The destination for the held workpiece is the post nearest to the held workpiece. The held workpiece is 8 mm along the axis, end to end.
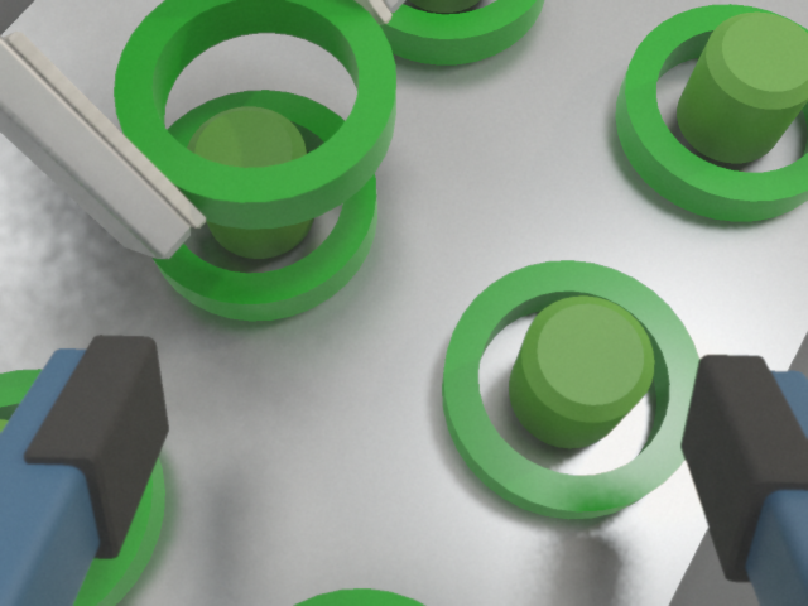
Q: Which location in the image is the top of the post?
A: (243, 152)
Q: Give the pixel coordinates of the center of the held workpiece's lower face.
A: (262, 111)
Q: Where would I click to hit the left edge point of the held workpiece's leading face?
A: (130, 143)
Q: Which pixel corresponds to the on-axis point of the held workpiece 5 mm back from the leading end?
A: (258, 91)
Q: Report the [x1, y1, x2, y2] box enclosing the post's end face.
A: [194, 110, 292, 195]
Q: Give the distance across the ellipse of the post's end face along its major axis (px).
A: 98 px
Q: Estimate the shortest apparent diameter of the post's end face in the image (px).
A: 84 px
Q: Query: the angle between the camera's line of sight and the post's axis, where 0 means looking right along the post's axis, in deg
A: 32.0°
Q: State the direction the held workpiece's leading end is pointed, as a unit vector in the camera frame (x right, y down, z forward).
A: [-0.02, 0.39, 0.92]
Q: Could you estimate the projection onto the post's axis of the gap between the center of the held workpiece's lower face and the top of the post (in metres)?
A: 0.0042 m
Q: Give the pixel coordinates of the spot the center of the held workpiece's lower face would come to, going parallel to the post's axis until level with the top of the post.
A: (266, 126)
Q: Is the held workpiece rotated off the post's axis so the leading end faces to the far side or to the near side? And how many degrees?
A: Near side, 1.5°
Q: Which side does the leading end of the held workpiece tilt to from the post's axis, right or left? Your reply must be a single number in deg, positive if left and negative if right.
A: 1.5
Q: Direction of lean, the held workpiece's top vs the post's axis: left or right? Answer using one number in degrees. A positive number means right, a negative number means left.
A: 1.5
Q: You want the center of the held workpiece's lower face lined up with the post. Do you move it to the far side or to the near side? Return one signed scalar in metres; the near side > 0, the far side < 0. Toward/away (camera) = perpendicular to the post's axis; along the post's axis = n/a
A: 0.0034
